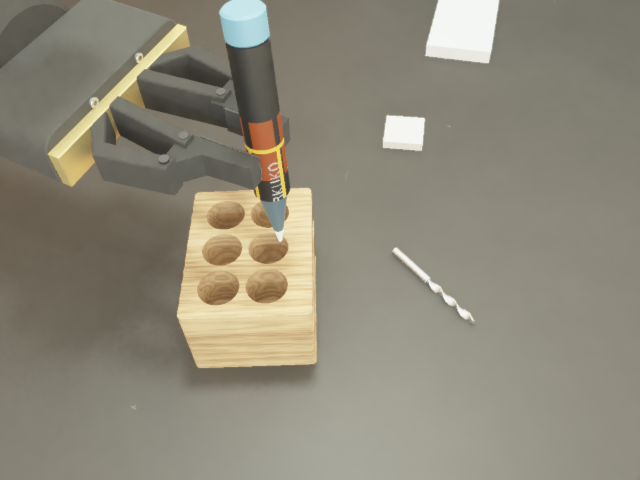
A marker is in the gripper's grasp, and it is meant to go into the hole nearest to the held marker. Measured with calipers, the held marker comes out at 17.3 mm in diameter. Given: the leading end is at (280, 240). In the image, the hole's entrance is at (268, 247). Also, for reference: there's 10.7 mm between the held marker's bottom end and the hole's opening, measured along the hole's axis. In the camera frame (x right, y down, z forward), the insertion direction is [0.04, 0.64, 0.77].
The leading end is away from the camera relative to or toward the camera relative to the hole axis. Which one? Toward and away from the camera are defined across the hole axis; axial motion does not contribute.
toward
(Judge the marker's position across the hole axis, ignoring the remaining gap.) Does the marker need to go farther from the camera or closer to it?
Farther from the camera, by 5 mm.
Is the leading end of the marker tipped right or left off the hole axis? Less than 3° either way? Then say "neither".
neither
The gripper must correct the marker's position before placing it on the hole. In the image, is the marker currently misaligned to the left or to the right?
To the right
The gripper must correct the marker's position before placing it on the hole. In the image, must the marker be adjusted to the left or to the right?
To the left
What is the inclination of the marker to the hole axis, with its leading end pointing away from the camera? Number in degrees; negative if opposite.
-5
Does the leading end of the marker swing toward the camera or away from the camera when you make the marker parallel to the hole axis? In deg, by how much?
away, 5°
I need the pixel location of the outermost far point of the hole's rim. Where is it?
(266, 232)
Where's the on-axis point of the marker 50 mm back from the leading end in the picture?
(267, 163)
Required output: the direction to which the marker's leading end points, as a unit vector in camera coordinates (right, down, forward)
[0.07, 0.70, 0.71]
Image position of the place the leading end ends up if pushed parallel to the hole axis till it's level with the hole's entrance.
(282, 253)
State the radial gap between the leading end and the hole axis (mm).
8 mm
